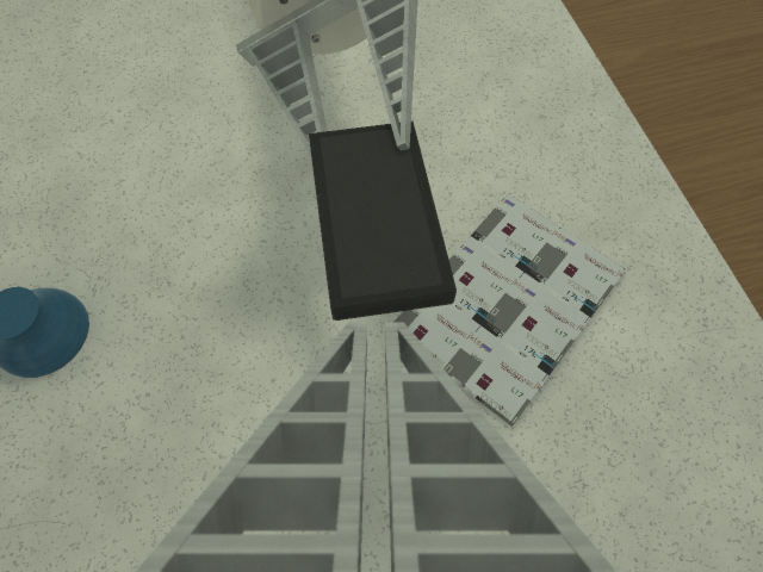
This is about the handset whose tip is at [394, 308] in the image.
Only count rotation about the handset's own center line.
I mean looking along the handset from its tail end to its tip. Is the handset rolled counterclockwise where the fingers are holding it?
yes

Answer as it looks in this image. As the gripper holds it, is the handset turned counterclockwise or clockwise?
clockwise

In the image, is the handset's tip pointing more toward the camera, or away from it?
toward
